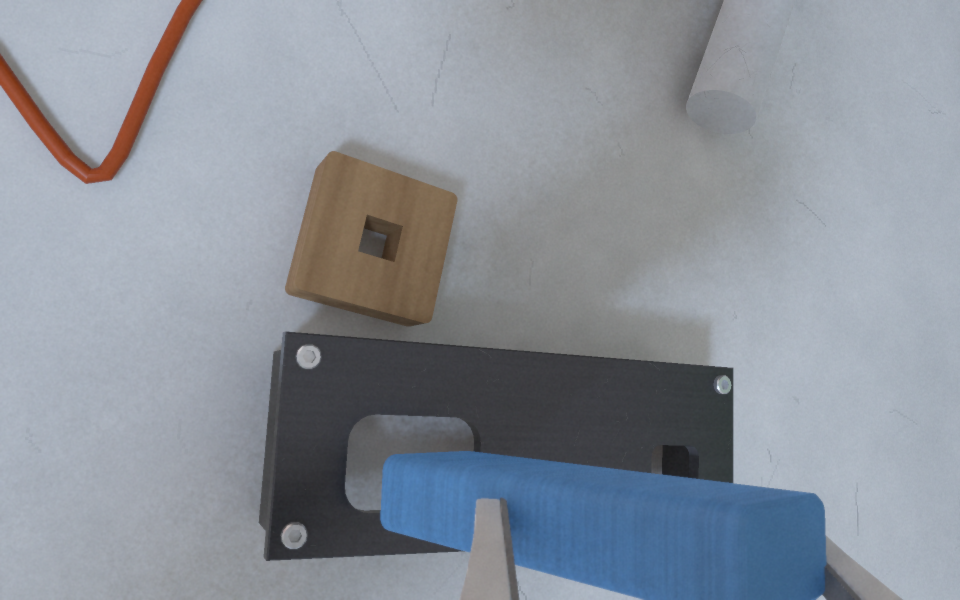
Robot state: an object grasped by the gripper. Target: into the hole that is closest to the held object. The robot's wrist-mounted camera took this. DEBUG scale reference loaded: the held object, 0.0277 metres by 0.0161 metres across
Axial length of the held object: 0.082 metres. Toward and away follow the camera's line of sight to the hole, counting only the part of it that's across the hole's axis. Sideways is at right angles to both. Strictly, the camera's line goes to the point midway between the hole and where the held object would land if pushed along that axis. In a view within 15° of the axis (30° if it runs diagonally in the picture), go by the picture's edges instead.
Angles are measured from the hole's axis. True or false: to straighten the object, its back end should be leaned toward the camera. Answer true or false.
true
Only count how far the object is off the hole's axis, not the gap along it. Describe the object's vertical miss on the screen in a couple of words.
Too far down
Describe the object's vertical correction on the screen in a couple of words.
Move it up
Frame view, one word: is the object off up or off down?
down
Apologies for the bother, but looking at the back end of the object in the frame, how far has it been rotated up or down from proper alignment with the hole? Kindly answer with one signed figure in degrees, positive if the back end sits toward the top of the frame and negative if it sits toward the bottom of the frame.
+5.4°
